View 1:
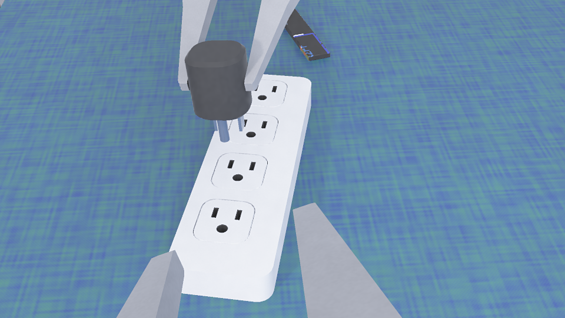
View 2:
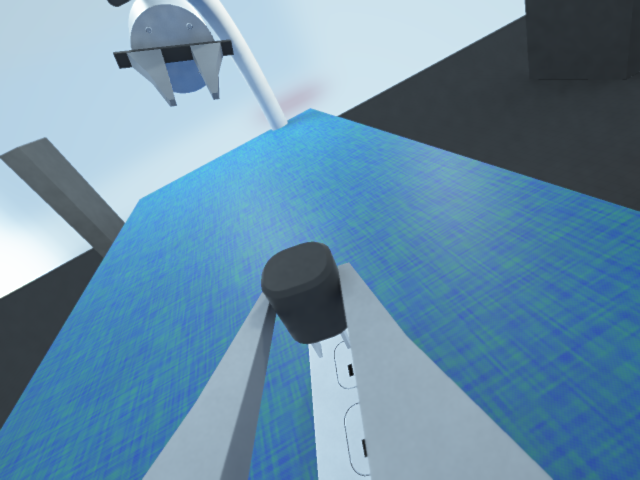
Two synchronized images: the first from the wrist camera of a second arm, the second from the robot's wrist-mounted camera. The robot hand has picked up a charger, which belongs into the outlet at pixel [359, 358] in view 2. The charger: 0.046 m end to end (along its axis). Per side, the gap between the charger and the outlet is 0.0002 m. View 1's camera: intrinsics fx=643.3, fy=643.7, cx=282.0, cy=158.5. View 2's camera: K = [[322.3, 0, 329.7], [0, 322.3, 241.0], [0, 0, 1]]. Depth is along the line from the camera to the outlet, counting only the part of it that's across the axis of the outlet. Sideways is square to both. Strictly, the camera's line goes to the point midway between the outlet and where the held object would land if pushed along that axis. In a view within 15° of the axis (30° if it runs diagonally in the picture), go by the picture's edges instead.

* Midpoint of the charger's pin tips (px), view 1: (227, 133)
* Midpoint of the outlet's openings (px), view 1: (224, 220)
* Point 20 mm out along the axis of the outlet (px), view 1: (221, 192)
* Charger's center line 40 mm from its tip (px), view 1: (216, 62)
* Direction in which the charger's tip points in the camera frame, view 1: [0.08, 0.81, 0.58]
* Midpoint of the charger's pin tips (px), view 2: (332, 337)
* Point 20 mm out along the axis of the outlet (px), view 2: (346, 337)
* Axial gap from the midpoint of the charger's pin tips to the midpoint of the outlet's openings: 43 mm
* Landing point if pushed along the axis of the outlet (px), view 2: (365, 388)
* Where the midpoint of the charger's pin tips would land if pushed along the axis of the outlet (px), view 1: (232, 197)

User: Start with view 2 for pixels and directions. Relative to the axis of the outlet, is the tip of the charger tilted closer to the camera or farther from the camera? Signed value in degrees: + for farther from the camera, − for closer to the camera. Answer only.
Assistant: 4.9

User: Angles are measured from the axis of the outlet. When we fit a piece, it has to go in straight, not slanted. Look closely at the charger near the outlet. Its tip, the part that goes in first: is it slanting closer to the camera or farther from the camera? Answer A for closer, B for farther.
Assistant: B

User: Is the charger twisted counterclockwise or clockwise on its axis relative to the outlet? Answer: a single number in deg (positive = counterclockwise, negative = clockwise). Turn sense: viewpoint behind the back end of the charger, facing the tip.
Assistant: 0.0

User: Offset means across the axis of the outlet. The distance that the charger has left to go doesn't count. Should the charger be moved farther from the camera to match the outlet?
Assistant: Yes

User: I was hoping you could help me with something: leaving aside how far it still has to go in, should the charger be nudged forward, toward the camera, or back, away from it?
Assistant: back

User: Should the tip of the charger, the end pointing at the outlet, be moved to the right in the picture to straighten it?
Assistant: Yes

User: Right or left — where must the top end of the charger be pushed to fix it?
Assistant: It must be pushed to the left.
